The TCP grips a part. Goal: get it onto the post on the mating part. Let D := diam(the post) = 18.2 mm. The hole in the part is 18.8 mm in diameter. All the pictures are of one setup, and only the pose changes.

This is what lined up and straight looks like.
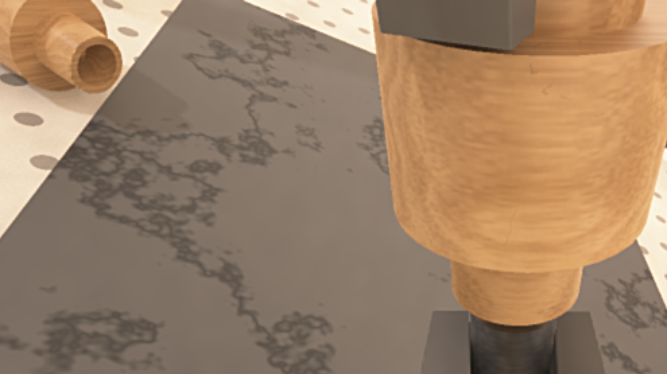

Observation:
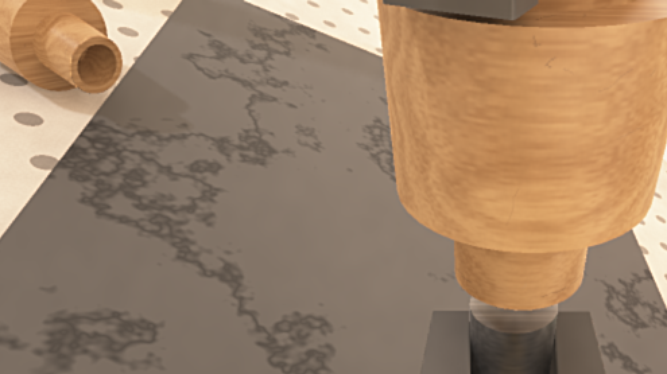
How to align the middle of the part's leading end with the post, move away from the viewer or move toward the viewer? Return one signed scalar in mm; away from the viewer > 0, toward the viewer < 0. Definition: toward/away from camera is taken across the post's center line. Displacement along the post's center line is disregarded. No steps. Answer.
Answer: -1.6
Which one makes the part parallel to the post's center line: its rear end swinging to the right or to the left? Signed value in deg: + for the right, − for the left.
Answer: 0
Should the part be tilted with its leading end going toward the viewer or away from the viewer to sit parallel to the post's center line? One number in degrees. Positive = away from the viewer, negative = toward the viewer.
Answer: 0

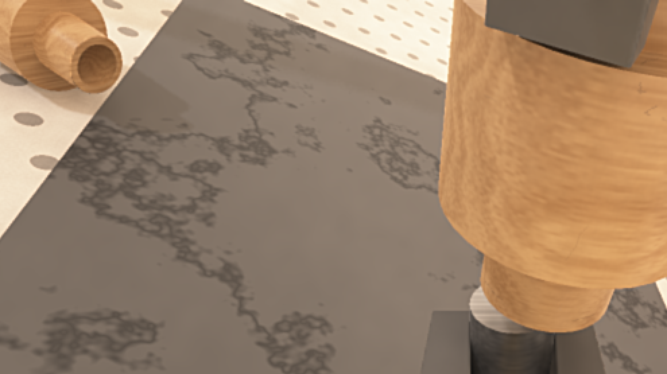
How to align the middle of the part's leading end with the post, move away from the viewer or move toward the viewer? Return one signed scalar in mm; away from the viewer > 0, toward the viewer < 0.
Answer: +1.8
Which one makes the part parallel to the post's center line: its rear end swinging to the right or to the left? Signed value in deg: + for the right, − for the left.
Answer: -7
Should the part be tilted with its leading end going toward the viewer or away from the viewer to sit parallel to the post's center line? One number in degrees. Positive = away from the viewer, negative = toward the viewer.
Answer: -3

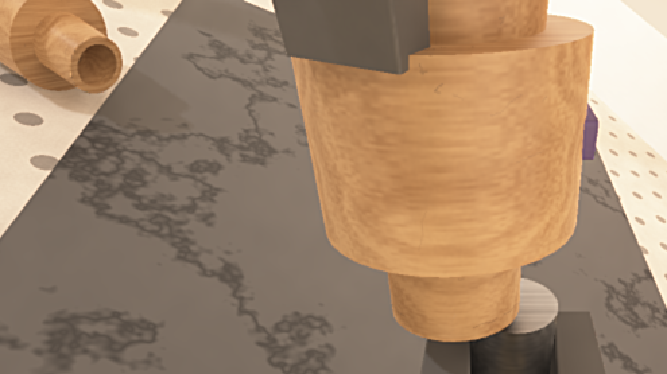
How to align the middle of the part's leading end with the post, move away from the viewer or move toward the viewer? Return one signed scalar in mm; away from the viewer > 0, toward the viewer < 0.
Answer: +2.8
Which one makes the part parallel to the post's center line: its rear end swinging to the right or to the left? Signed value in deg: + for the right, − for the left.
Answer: +1
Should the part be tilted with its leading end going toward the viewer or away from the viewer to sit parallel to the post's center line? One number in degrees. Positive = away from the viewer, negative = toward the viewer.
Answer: +7

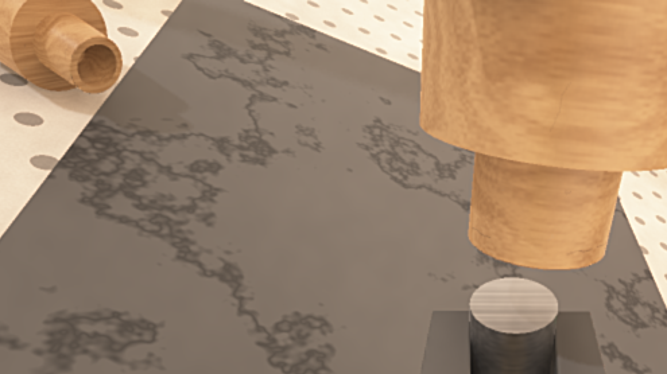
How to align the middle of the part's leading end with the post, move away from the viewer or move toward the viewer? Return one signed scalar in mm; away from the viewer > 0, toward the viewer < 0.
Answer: +0.8
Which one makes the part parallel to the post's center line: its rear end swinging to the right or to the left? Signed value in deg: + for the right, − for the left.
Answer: -4
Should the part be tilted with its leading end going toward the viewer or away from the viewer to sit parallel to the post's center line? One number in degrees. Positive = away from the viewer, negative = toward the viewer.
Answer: +12

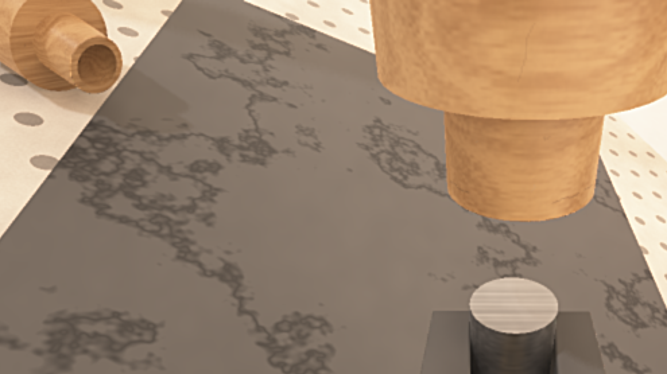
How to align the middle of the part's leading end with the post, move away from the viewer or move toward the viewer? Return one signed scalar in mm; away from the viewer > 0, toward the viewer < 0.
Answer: -0.1
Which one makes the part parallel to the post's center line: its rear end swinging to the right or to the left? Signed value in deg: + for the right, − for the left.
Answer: +1
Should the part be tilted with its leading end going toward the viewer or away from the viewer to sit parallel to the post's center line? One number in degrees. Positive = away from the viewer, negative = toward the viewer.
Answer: +2

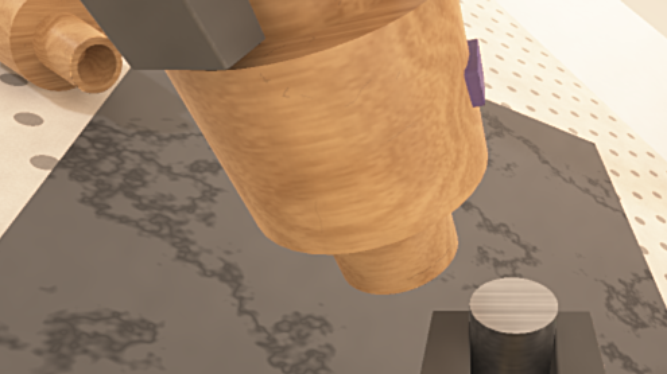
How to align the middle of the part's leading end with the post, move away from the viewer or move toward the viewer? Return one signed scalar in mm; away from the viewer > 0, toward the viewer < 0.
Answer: -11.1
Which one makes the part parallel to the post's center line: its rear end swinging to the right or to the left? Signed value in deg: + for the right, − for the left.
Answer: +11
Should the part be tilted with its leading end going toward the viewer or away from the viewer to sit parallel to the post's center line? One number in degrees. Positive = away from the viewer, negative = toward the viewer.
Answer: -6

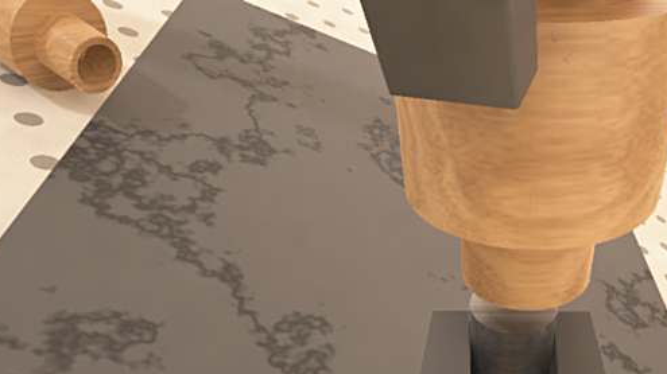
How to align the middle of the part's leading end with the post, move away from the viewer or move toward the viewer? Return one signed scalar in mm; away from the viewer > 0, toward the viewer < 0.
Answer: -1.7
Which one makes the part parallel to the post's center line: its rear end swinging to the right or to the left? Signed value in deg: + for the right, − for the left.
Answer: +1
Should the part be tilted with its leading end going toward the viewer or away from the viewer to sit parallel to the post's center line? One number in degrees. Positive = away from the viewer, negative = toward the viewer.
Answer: +2
